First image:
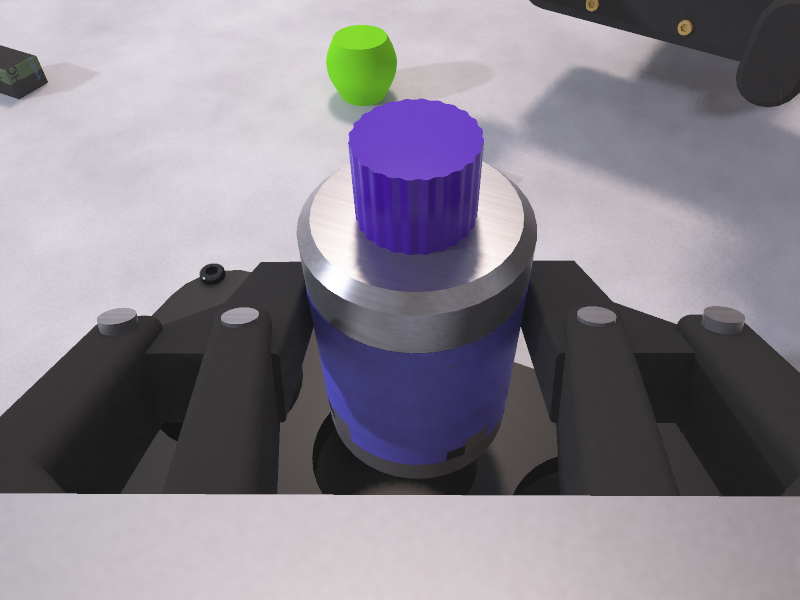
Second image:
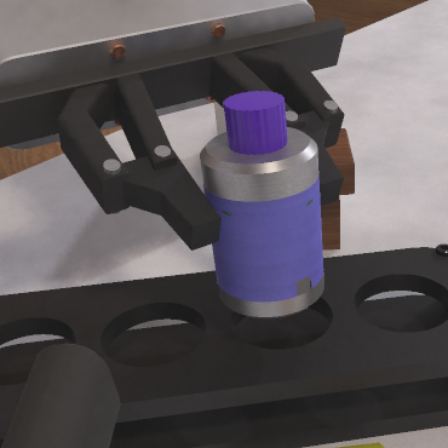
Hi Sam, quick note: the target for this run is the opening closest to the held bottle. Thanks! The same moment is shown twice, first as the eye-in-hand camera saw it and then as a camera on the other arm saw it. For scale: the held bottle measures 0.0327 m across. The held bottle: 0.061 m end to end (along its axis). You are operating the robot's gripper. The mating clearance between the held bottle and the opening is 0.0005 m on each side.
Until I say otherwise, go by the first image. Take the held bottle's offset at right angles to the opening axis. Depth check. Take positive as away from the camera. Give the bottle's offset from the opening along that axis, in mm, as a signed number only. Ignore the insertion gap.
+3

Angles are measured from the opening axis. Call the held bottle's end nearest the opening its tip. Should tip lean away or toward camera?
toward

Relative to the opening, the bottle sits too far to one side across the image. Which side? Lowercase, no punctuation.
right
